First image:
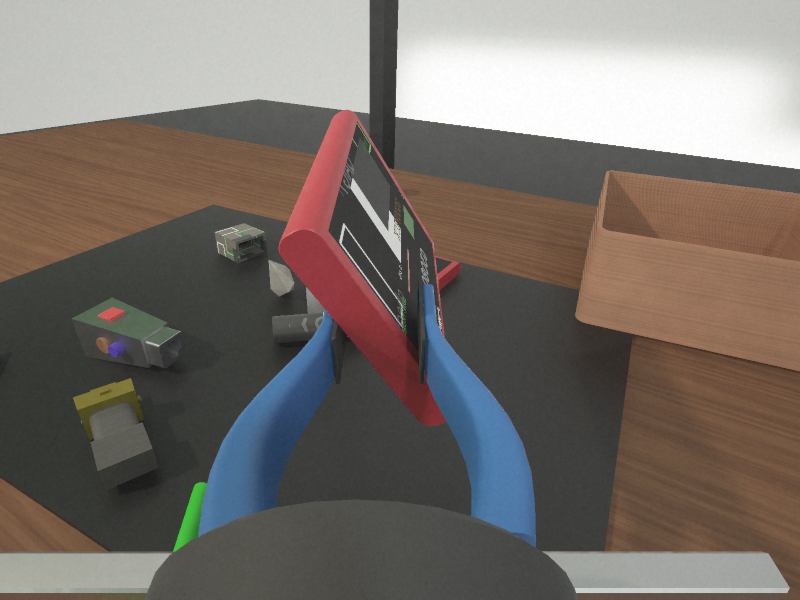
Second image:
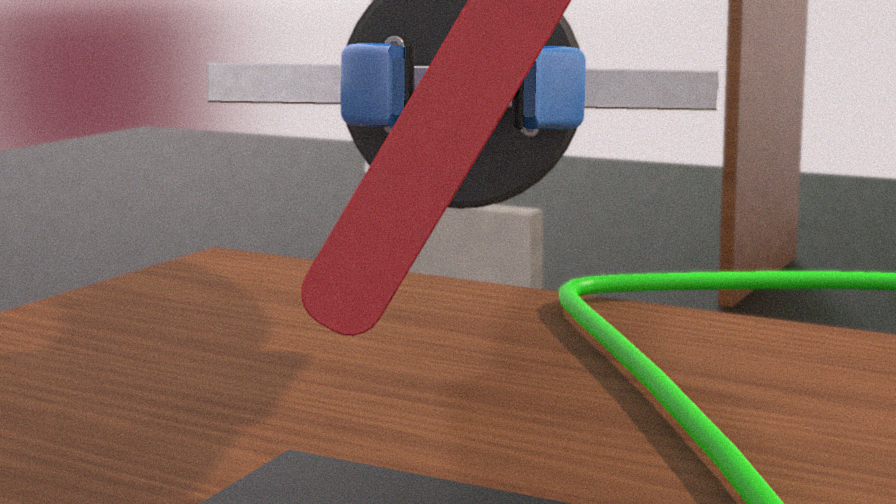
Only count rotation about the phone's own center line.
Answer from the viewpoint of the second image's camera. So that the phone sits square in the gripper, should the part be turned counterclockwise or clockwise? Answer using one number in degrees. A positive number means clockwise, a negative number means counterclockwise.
-30

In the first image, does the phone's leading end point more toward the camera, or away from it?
away

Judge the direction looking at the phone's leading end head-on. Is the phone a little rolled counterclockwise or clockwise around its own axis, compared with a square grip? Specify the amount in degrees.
30° clockwise
